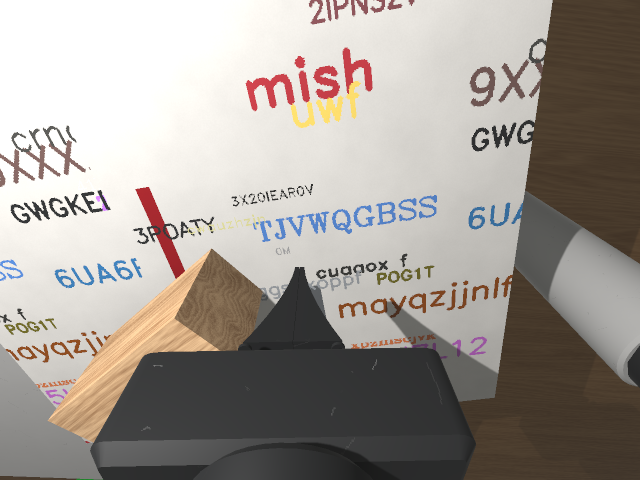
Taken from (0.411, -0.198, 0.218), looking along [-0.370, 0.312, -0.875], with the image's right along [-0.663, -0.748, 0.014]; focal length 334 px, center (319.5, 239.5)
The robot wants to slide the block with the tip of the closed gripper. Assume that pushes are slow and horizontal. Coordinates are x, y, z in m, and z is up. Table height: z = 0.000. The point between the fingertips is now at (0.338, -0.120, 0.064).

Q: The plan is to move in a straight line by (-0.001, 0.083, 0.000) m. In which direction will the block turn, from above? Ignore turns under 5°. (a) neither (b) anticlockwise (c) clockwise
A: a

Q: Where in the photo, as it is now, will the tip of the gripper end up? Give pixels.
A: (206, 346)
